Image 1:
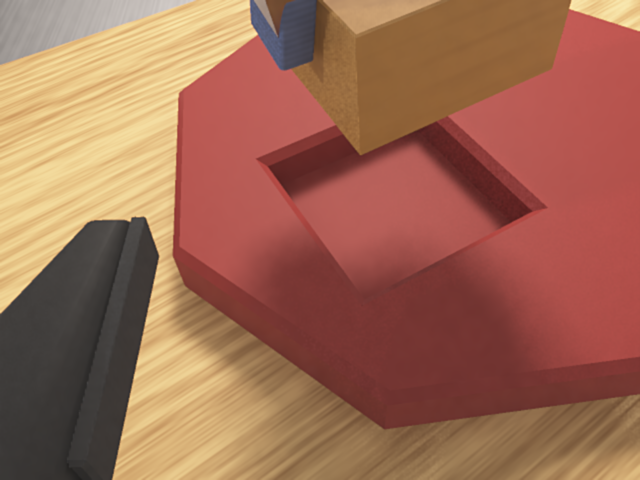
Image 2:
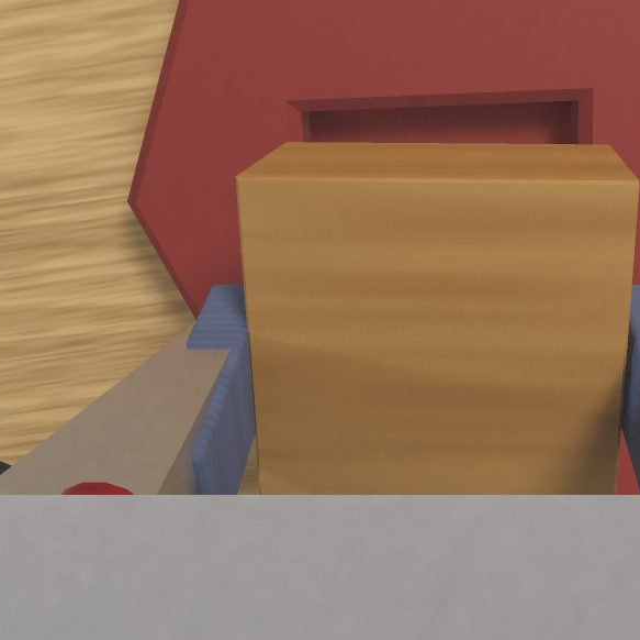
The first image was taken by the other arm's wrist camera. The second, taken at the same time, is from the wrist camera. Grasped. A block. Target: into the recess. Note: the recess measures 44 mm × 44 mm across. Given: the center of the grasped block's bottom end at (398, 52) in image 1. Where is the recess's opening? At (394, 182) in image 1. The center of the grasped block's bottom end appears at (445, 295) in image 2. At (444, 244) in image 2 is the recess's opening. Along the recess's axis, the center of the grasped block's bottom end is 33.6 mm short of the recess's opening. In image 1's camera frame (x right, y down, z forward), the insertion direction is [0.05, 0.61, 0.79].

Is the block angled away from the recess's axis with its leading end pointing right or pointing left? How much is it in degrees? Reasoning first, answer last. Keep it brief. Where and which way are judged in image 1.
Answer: Leading end at (398, 52)
10 mm back along its center line: (400, 4)
If it were straight, that would be at (402, 2)
The difference has a component of 2.3 px left
At about 5.82 px/mm, that's 2.3 / 5.82 = 0.4 mm
Its back end leans asin(0.4 / 10) = 2° that way, so its leading end points right
Answer: right, 2 degrees
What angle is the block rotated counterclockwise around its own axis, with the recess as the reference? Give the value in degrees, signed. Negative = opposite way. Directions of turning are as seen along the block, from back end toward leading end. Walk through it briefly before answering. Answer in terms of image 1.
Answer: Across its leading end, its midline runs from (307, 90) to (484, 16)
Matched to the recess, that would run from (309, 92) to (481, 14)
So it's rolled about 2° clockwise
Answer: -2
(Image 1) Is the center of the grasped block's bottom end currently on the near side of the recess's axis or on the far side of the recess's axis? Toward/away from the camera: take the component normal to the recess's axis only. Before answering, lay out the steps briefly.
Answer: Image 1: leading end at (398, 52), recess at (394, 182)
Image 2: leading end at (445, 295), recess at (444, 244)
Let g be the gap along the axis, d the offset away from image 1's camera, and s the offset to the right in image 1
s ≈ -1.2 mm
In image 1 it looks 24.1 mm out along the axis: 0.68 g + 0.73 d = 24.1
In image 2 it looks 6.5 mm out along the axis: 0.25 g - 0.78 d + 0.57 s = 6.5
Solving: g = 33.7 mm, d = 1.6 mm
Answer: far side
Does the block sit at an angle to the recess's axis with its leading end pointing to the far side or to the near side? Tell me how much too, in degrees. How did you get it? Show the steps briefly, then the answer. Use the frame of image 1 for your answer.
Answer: If it were straight, the block would be seen about 55° from end-on
It's seen about 53° from end-on
Its back end leans 55 - 53 = 2° to the near side, so its leading end points to the far side
Answer: far side, 2 degrees
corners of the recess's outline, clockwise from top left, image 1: (266, 160), (417, 96), (534, 205), (364, 294)
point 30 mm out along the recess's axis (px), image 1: (403, 74)
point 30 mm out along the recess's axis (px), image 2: (446, 302)
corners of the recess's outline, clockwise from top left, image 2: (298, 113), (580, 101), (577, 363), (322, 372)
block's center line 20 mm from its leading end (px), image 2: (436, 356)
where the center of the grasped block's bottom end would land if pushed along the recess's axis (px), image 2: (444, 231)
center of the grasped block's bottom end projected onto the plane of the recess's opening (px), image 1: (389, 176)
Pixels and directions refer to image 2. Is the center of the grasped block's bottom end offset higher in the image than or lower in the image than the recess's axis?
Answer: higher
